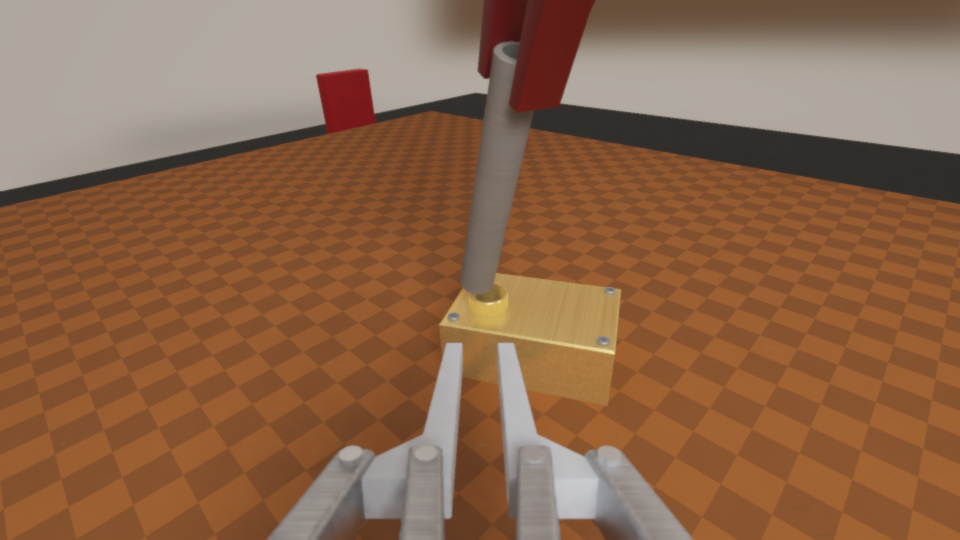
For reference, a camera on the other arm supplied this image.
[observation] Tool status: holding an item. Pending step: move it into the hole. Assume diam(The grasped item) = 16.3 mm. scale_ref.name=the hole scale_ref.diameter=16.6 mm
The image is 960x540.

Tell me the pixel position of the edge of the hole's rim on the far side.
(487, 283)
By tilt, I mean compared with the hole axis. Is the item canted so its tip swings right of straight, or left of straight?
Left
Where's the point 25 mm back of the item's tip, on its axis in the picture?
(483, 245)
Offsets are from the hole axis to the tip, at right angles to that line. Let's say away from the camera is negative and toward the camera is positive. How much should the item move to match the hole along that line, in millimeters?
-1.8 mm
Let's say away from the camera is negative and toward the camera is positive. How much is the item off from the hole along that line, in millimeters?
+1.8 mm
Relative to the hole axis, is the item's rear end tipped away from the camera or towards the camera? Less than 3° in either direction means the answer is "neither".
Towards
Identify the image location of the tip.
(476, 281)
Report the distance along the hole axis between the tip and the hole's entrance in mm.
7.8 mm
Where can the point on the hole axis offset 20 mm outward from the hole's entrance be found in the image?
(487, 257)
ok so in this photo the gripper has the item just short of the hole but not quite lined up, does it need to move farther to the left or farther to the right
farther to the right
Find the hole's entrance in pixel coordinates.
(488, 292)
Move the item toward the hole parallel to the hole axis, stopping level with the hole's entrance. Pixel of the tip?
(477, 294)
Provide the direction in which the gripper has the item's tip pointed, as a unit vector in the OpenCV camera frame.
[-0.13, 0.66, 0.74]
